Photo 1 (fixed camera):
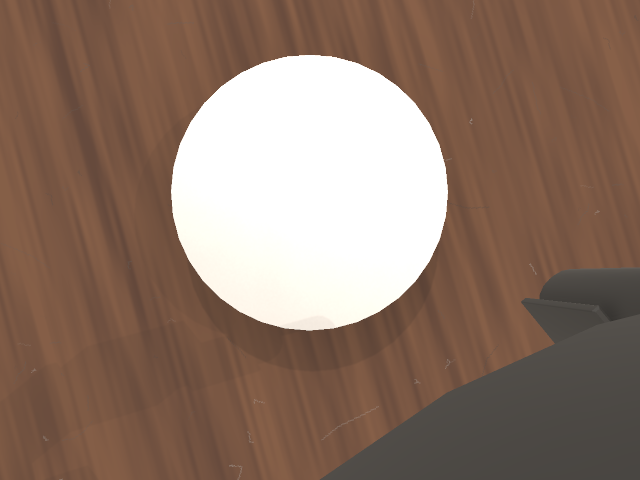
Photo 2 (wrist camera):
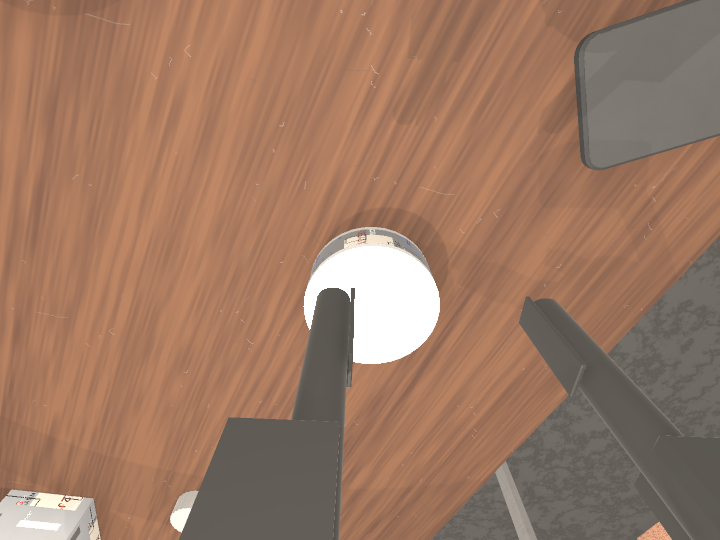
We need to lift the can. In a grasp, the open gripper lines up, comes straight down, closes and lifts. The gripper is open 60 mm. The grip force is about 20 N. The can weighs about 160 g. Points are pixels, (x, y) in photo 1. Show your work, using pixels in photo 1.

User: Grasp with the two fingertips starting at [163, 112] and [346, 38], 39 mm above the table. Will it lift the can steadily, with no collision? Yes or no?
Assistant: Way in: clear.
Between the pads: nothing. They close 4 mm short of it.
Answer: No
